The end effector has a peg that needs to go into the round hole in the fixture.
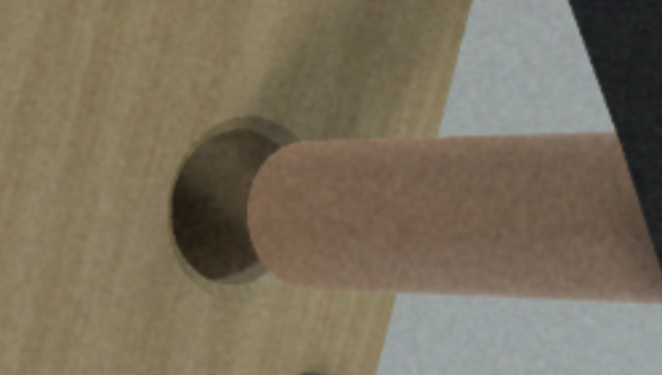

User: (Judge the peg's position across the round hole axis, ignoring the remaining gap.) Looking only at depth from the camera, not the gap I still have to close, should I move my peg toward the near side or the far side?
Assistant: Toward the far side.

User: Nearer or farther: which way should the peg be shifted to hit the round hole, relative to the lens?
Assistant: Farther

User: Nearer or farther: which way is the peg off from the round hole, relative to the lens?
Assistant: Nearer

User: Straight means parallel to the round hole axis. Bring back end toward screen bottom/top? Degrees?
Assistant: Toward screen bottom, 7°

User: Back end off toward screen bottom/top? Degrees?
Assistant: Toward screen top, 7°

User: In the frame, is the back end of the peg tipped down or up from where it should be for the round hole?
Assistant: up

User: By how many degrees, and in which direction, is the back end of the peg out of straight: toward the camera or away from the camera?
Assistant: 5°, toward the camera
